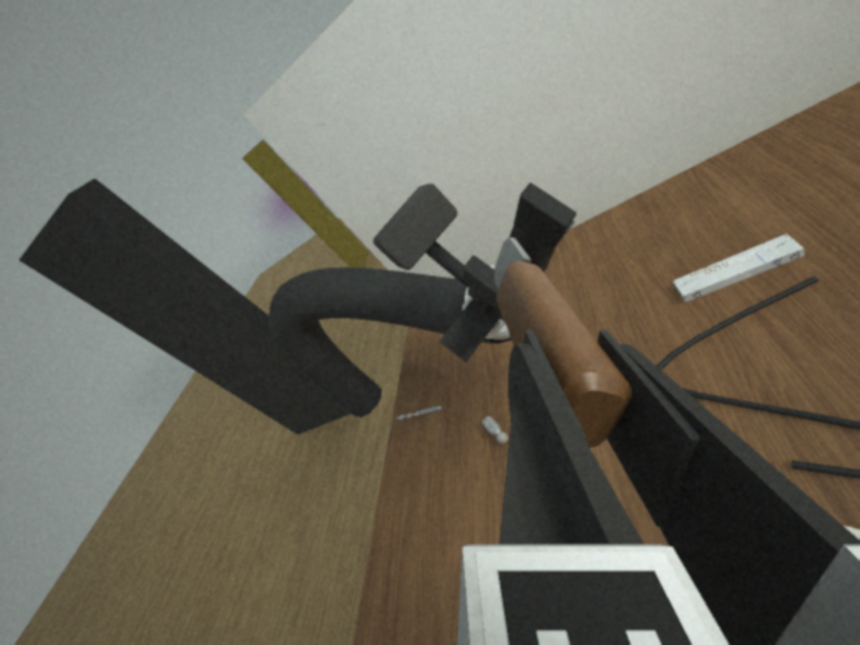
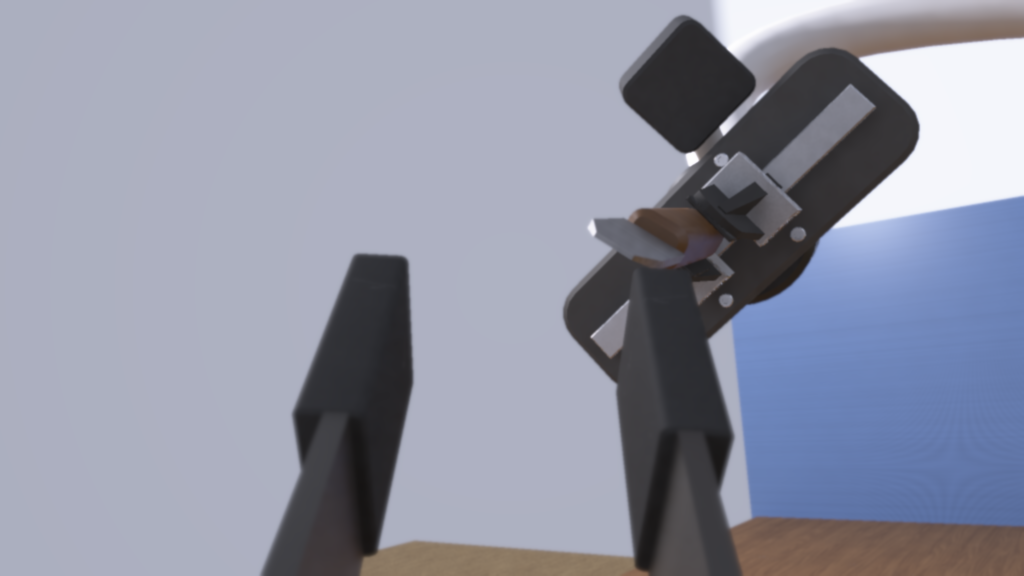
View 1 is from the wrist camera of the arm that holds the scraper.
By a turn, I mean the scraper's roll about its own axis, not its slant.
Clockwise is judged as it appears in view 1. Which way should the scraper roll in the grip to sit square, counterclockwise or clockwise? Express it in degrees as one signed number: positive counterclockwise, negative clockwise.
14
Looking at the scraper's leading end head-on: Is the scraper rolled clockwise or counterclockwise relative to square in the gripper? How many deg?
Counterclockwise, 14°
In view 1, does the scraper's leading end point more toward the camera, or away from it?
Away
